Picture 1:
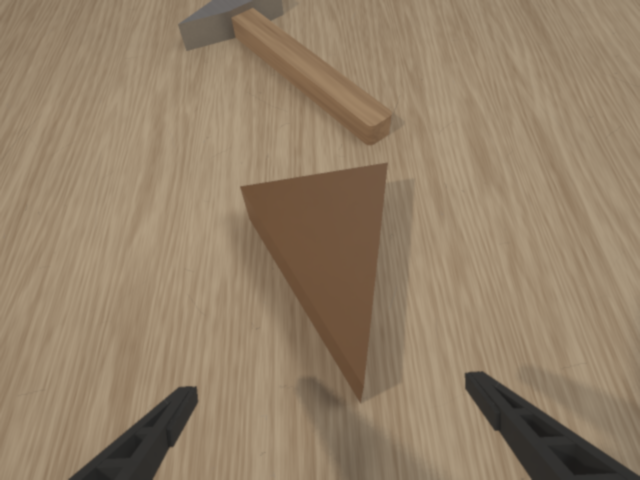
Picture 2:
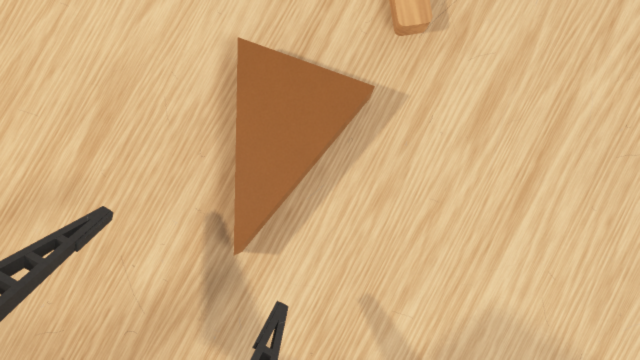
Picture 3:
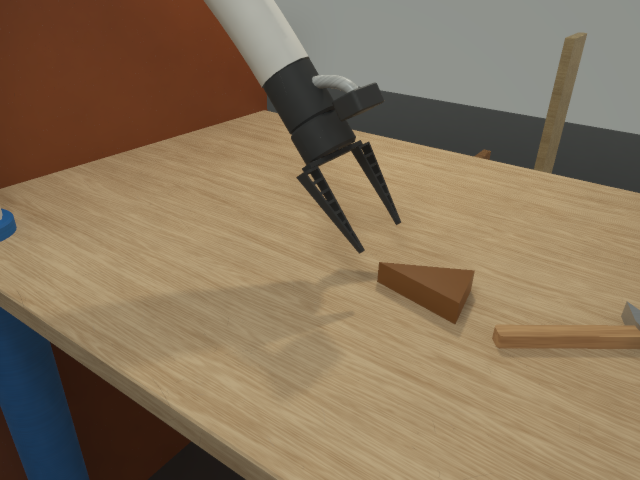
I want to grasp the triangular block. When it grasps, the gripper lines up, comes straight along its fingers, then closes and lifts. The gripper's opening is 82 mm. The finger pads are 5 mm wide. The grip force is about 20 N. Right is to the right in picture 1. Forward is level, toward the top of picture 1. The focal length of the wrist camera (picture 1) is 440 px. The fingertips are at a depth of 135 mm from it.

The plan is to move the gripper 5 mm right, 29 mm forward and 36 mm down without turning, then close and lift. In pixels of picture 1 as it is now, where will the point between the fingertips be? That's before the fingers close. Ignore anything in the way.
(343, 336)

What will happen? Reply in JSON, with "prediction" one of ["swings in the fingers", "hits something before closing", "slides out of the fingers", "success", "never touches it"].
{"prediction": "success"}

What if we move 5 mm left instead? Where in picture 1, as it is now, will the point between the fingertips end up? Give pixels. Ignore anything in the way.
(315, 387)

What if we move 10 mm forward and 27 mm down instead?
(331, 378)

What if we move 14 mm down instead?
(331, 397)

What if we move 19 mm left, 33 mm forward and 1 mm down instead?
(274, 293)

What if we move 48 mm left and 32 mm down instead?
(203, 410)

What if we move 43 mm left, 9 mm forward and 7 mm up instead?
(189, 351)

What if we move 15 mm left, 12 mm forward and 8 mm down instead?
(287, 356)
